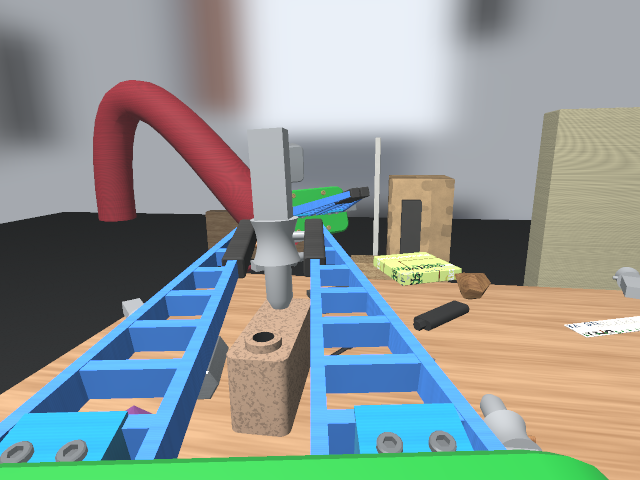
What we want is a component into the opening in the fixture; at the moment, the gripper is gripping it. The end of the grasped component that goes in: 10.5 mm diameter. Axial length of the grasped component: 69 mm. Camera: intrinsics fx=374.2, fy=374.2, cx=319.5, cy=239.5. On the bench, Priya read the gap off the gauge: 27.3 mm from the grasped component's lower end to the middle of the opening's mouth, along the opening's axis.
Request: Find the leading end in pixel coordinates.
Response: (280, 306)
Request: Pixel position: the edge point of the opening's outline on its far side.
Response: (263, 331)
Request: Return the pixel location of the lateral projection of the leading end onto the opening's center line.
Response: (260, 283)
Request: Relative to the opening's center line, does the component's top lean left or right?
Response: left
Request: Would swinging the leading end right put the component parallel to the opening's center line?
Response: no
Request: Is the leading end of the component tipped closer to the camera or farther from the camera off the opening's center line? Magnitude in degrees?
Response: 2.6° closer
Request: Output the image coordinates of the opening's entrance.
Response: (263, 336)
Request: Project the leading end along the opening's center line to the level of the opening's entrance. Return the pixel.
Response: (282, 367)
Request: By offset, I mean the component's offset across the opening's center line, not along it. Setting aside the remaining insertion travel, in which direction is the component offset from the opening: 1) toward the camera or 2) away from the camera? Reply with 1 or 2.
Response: 1
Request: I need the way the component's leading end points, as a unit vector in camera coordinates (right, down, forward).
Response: [0.05, 0.98, 0.19]
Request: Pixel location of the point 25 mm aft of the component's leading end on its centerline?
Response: (276, 245)
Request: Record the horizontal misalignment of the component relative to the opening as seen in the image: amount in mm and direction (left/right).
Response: 8.1 mm right
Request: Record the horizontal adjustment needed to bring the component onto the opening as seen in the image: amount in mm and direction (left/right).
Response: 8.1 mm left
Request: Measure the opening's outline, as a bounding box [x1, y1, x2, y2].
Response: [252, 331, 274, 342]
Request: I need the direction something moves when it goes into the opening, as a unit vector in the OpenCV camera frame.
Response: [0.01, 0.97, 0.23]
